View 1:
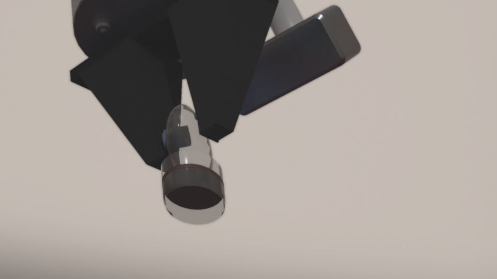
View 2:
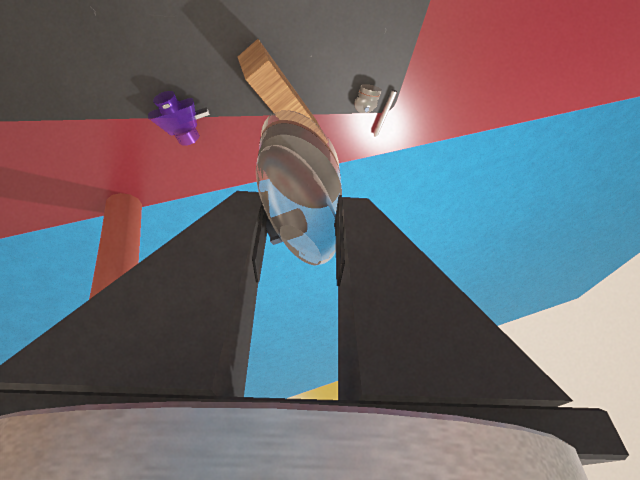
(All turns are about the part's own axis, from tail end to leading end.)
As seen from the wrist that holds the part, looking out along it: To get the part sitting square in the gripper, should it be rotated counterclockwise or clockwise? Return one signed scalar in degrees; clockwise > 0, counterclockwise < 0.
29
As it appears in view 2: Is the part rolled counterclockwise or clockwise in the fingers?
counterclockwise
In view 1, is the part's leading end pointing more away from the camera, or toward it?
toward
